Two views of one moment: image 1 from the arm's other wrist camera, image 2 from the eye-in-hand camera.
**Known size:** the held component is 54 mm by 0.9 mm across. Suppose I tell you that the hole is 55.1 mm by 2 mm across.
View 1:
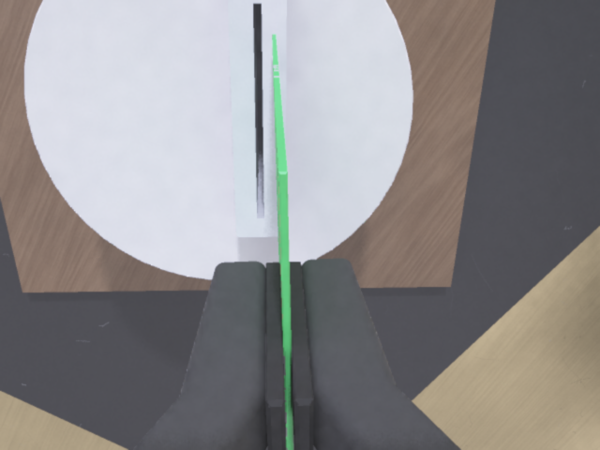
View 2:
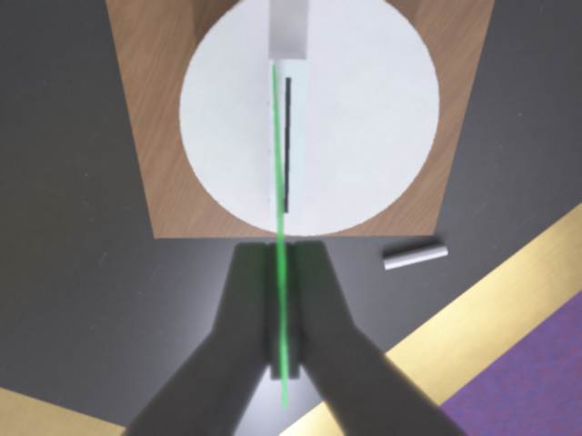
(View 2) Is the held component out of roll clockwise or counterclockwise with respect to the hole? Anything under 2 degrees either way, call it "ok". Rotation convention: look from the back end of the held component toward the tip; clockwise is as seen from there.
ok

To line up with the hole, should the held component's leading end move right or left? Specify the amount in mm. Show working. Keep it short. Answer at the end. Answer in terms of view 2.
Tip at (275, 142), hole at (287, 152)
Gap along the axis ≈ 4.3 mm
Pushed straight in, it lands at (275, 138)
Its miss has a component of 10.6 px left
Scale that way ≈ 2.64 px/mm
Offset = 10.6 / 2.64 = 4.0 mm
Answer: 4.0 mm right

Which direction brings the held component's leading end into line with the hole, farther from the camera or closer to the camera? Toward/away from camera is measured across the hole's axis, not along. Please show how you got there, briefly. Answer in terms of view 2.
View 2: tip at (275, 142), hole at (287, 152)
View 1: tip at (277, 146), hole at (259, 119)
Let g be the gap along the axis, d the offset away from view 2's camera, and s the offset to the right in view 2
s ≈ -4.0 mm
In view 2 it looks -3.8 mm out along the axis: 0.38 g + 0.92 d + 0.03 s = -3.8
In view 1 it looks 6.3 mm out along the axis: 0.28 g - 0.95 d + 0.13 s = 6.3
Solving: g = 4.5 mm, d = -5.9 mm
Answer: farther
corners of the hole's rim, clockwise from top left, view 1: (252, 5), (261, 5), (264, 217), (256, 217)
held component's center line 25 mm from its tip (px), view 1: (278, 185)
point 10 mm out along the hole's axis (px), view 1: (258, 132)
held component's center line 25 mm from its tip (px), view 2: (276, 172)
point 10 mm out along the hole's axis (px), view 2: (288, 162)
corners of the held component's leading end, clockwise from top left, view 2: (272, 68), (275, 68), (278, 203), (276, 203)
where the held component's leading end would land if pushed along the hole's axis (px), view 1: (276, 140)
